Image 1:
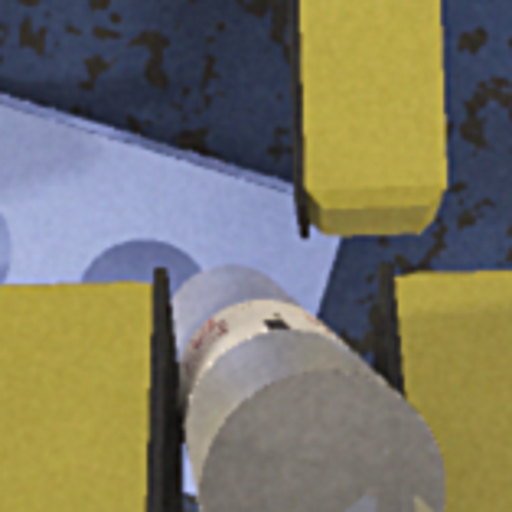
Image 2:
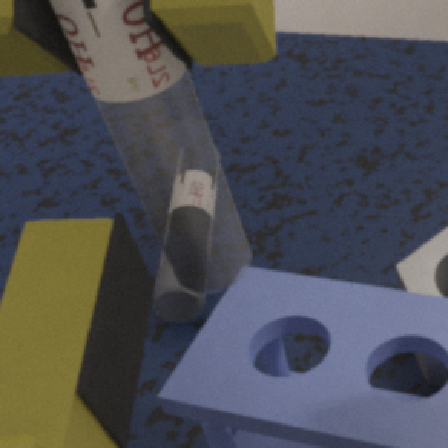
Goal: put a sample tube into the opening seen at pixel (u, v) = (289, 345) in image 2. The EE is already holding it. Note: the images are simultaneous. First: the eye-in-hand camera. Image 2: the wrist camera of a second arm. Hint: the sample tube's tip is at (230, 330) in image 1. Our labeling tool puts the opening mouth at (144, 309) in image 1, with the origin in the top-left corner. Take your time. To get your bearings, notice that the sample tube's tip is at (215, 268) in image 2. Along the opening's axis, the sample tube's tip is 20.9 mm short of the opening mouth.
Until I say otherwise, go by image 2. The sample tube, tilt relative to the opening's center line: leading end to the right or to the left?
Right
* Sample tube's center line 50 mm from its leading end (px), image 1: (279, 415)
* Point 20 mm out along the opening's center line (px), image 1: (136, 334)
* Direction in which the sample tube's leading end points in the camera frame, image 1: [-0.12, -0.15, 0.98]
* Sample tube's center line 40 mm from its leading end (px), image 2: (131, 58)
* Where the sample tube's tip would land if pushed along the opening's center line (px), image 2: (240, 349)
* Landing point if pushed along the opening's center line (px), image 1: (227, 304)
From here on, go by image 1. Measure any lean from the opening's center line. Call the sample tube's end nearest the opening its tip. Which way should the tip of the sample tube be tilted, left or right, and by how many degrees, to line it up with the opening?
Right, 3 degrees
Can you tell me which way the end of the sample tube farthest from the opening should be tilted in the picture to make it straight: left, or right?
Left
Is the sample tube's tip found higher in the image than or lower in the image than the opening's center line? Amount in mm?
Higher, 1 mm
